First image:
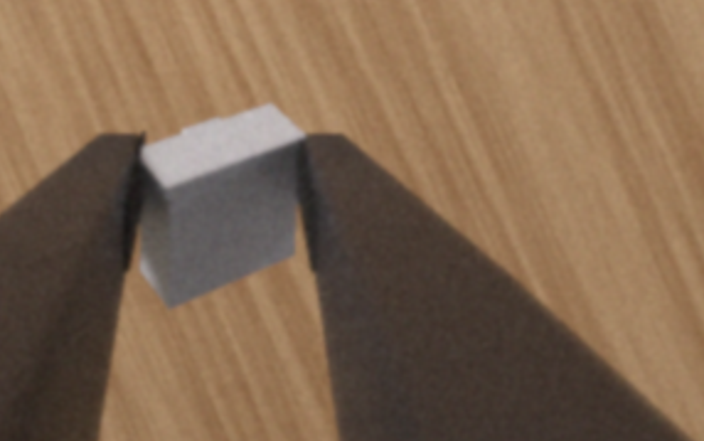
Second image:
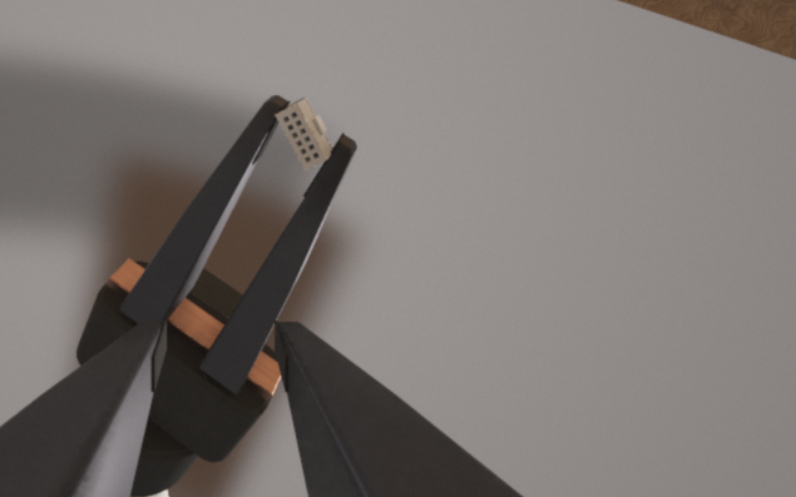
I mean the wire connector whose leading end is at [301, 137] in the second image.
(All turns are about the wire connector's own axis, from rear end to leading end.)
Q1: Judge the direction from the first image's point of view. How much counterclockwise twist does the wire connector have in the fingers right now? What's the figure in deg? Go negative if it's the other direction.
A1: 31

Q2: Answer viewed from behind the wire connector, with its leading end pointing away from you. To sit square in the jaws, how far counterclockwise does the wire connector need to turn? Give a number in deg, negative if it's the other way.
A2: -31

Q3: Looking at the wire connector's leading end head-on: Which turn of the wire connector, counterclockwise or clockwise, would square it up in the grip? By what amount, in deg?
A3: counterclockwise, 31 degrees

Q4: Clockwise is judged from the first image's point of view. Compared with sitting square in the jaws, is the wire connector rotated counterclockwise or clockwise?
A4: counterclockwise

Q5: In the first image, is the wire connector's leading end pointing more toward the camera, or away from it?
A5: away
